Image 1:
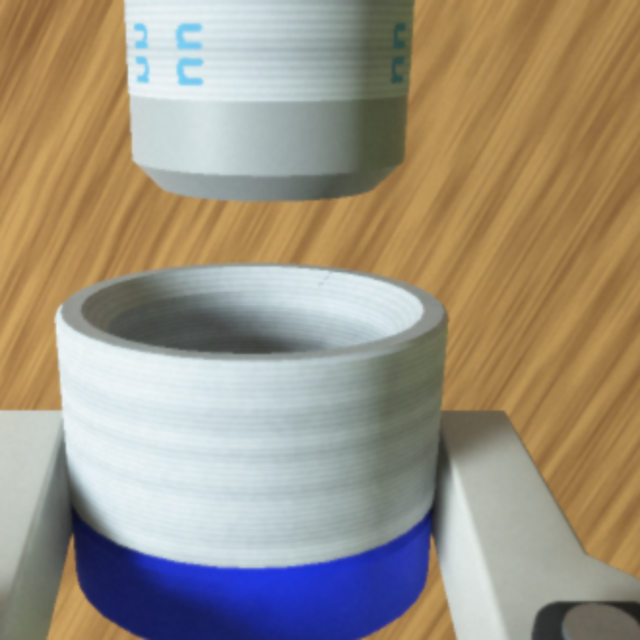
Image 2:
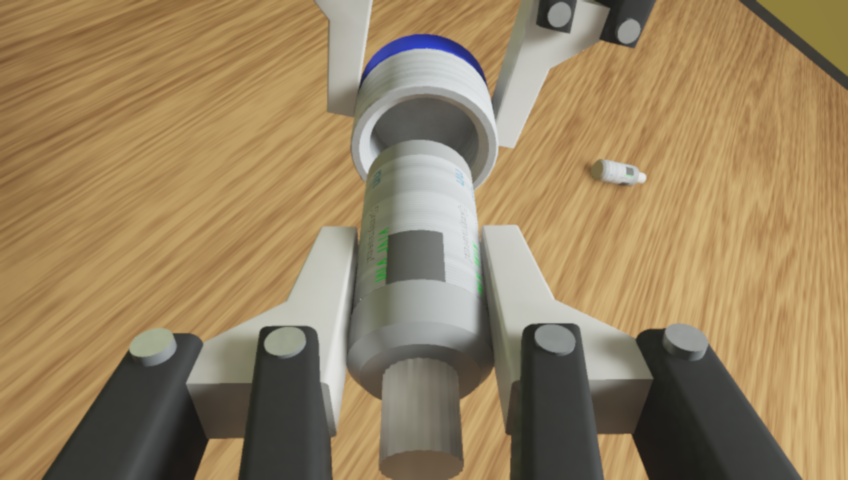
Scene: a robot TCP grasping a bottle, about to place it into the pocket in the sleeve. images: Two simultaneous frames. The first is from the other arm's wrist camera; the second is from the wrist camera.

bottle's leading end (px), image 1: (268, 184)
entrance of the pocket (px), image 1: (252, 303)
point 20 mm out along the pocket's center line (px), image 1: (252, 32)
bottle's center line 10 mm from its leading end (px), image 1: (269, 43)
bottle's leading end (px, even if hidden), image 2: (418, 178)
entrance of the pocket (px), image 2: (424, 152)
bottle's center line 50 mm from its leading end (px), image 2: (420, 417)
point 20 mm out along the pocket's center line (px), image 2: (425, 215)
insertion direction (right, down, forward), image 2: [-0.01, -0.70, 0.71]
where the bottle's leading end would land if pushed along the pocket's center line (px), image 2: (418, 151)
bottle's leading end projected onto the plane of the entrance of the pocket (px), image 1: (267, 303)
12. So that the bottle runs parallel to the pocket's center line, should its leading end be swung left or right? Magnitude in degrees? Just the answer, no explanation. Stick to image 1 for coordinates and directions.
0°
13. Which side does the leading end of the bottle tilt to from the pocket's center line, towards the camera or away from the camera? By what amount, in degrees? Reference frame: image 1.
0°
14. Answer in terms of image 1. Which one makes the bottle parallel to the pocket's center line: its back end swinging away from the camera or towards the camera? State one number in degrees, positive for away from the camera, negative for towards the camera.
0
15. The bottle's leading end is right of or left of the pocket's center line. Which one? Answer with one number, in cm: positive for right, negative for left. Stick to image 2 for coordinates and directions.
-0.12
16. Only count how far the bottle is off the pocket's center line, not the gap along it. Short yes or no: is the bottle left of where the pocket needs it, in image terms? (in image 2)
Yes
